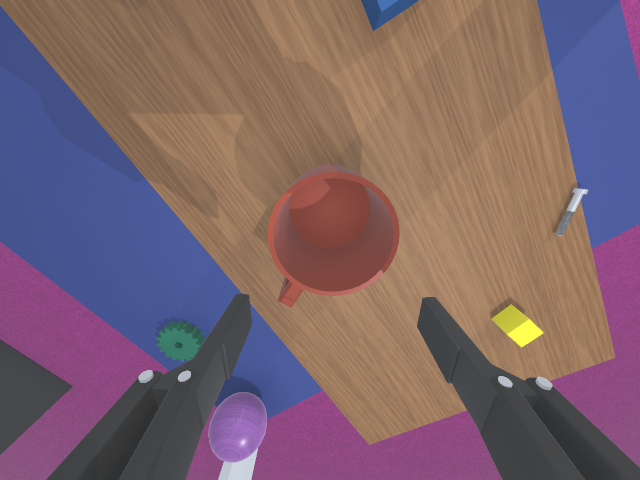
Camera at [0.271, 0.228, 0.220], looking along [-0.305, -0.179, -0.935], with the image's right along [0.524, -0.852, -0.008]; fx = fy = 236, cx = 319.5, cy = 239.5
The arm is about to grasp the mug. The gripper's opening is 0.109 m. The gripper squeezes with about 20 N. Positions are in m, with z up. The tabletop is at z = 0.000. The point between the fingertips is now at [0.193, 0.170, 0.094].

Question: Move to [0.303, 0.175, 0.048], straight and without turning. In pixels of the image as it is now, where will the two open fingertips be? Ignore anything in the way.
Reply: [333, 150] and [493, 152]

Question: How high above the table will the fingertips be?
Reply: 0.048 m

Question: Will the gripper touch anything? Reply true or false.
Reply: true
